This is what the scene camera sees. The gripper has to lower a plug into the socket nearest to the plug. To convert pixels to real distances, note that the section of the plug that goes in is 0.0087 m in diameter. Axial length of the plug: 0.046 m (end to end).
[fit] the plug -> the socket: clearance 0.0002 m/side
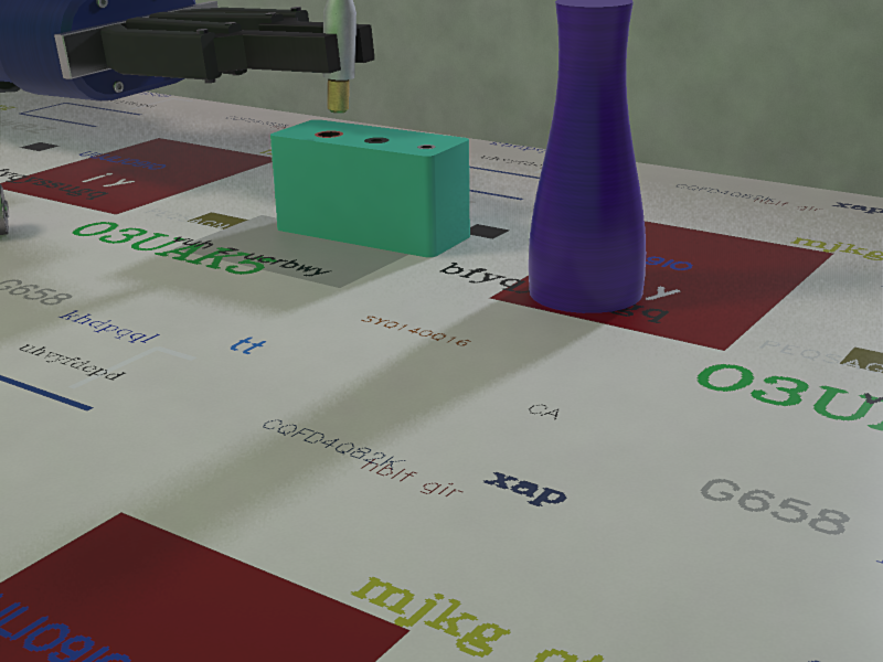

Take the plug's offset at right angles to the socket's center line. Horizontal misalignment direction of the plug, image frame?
right

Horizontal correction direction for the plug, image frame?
left

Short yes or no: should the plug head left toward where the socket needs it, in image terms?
Yes

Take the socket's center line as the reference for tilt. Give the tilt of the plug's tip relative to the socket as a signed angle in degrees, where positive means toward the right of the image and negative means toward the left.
-4°

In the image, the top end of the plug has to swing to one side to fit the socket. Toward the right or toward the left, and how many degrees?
Toward the left, 4°

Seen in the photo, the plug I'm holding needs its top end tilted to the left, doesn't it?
Yes
